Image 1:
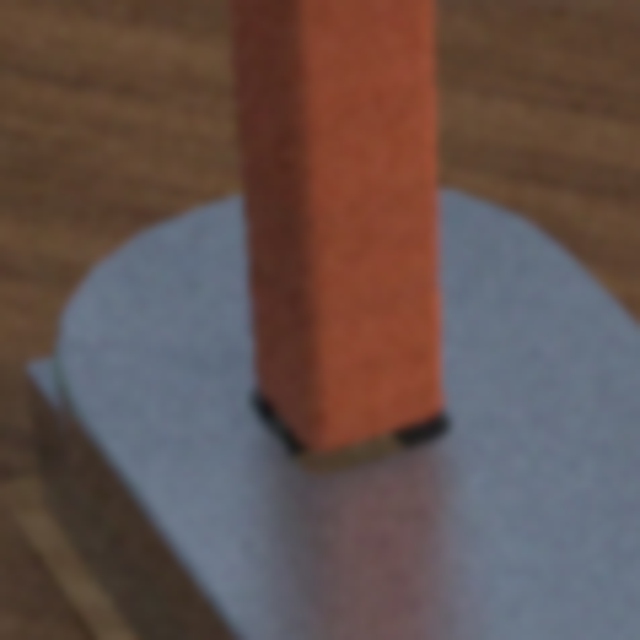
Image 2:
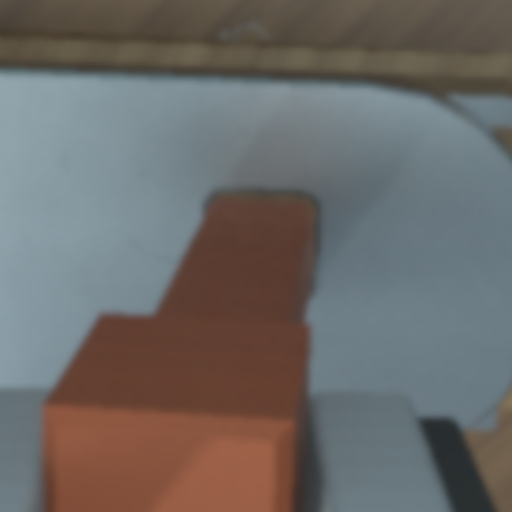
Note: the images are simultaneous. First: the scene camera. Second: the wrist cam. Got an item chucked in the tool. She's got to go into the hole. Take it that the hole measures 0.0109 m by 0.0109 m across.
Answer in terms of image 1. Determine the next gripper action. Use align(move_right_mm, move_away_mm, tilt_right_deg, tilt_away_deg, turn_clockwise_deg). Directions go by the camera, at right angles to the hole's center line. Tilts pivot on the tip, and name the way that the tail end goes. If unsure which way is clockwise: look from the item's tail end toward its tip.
align(0.0, 0.0, 0, 0, 0)

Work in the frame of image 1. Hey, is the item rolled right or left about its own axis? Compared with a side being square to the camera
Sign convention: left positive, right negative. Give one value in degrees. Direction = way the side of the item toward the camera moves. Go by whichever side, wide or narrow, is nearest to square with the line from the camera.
-25
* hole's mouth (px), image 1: (349, 411)
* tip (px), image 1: (348, 399)
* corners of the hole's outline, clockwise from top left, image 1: (246, 393), (383, 348), (452, 429), (313, 476)
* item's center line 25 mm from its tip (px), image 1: (333, 91)
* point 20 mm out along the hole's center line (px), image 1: (337, 169)
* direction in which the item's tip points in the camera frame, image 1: [0.02, 0.75, 0.67]
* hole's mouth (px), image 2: (260, 246)
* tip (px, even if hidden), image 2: (259, 248)
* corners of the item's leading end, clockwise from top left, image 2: (214, 202), (307, 206), (304, 295), (213, 290)
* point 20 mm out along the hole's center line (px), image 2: (240, 305)
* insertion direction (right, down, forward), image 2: [0.13, -0.28, 0.95]
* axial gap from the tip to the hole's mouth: 1 mm
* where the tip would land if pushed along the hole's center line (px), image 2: (260, 246)
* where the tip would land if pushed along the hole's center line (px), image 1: (349, 411)
